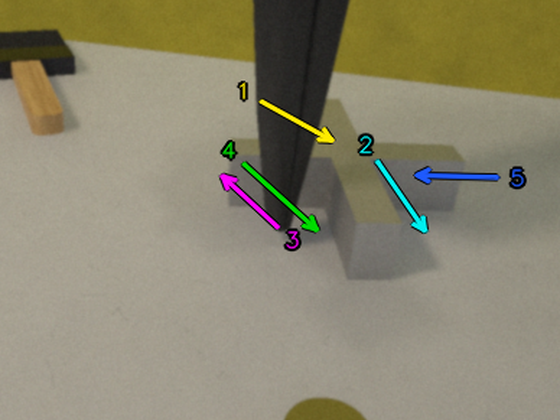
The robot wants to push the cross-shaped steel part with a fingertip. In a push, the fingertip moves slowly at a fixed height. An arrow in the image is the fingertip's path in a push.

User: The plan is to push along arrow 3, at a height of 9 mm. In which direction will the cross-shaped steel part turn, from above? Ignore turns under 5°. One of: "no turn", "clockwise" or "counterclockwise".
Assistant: clockwise
